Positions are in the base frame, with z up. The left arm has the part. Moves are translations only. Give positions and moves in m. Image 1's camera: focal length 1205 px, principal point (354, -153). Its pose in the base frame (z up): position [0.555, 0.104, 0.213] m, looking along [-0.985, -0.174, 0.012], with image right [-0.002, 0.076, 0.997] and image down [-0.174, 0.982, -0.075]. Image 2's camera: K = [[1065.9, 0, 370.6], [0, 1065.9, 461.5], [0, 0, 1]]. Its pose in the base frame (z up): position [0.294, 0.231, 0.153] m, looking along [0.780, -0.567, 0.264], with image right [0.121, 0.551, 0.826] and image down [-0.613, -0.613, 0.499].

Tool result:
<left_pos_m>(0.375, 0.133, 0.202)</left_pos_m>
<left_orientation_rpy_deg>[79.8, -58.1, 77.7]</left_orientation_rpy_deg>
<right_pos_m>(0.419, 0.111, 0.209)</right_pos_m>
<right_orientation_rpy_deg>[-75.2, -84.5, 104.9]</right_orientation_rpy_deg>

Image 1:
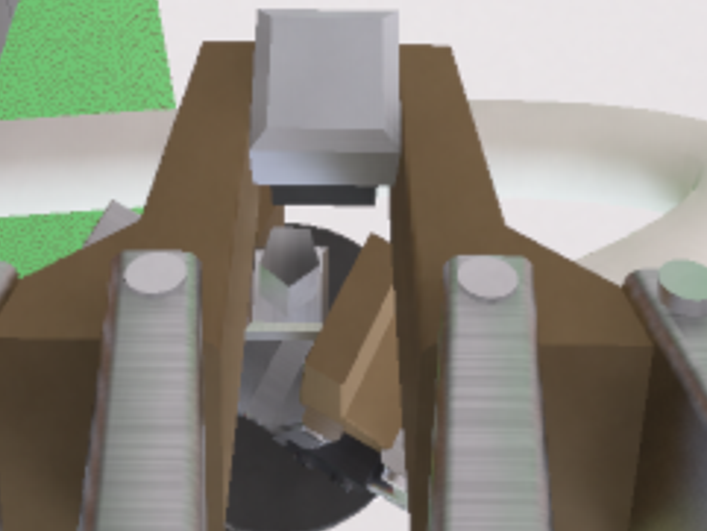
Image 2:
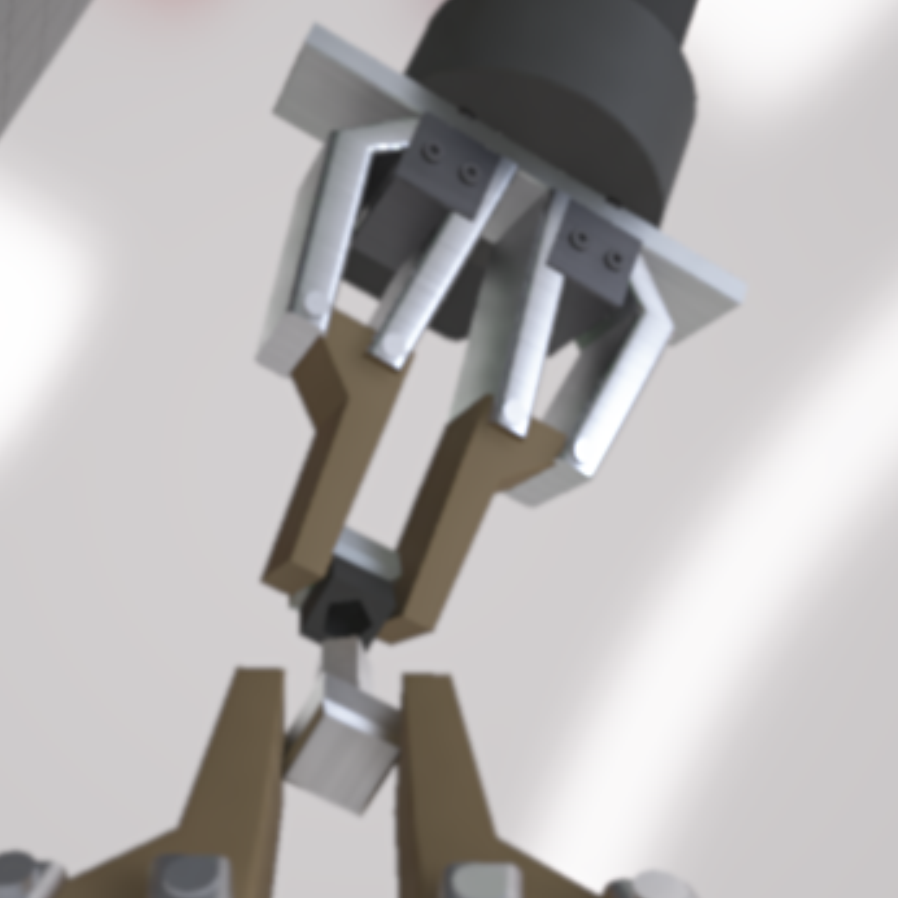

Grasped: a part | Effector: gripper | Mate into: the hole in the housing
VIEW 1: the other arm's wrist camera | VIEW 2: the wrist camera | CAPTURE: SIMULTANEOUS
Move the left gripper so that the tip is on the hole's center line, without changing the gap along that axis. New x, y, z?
(0.373, 0.129, 0.207)
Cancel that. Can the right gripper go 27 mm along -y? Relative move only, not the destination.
(0.000, -0.027, 0.000)
